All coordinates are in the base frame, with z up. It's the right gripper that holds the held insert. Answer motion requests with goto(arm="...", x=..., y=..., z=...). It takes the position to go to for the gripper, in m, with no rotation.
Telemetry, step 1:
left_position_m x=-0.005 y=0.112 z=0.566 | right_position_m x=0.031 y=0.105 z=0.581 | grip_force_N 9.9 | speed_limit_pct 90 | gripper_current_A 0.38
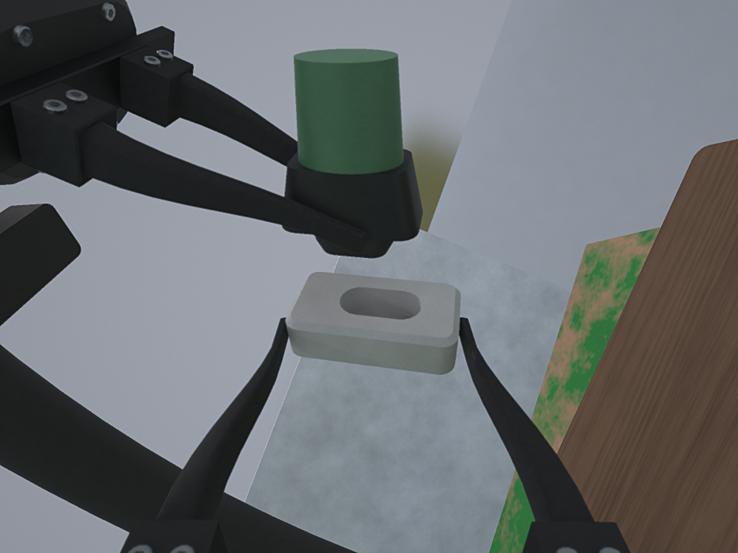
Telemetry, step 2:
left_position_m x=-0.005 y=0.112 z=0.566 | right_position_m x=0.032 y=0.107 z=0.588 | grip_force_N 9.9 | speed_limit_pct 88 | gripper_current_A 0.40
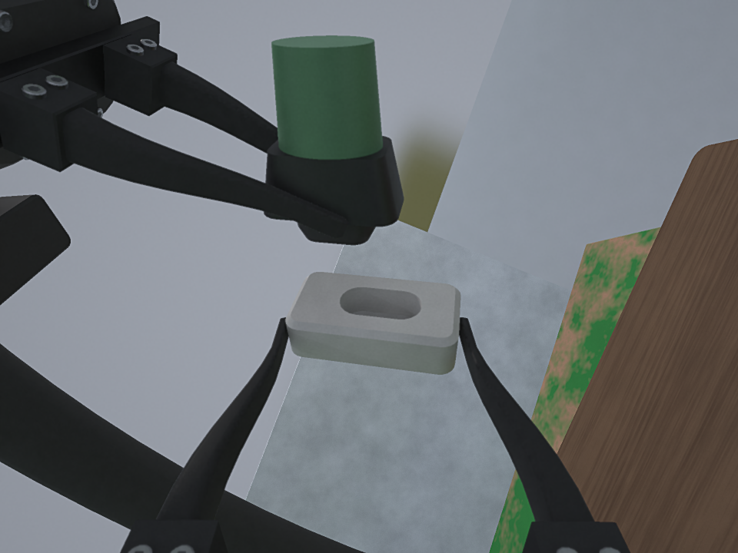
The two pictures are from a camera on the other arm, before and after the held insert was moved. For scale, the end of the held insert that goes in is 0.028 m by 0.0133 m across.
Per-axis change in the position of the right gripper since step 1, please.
x=0.001 y=0.002 z=0.007
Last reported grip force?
9.9 N
